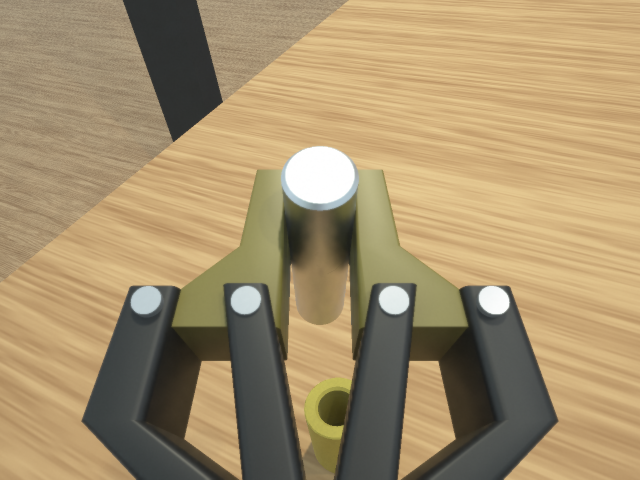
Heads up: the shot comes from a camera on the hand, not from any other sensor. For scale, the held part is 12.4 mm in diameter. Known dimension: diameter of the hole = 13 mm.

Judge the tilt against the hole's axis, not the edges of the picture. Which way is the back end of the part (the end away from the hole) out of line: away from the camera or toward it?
Toward it
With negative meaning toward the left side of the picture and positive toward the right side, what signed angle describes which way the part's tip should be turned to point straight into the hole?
+3°
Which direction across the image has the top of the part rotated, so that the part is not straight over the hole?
Right
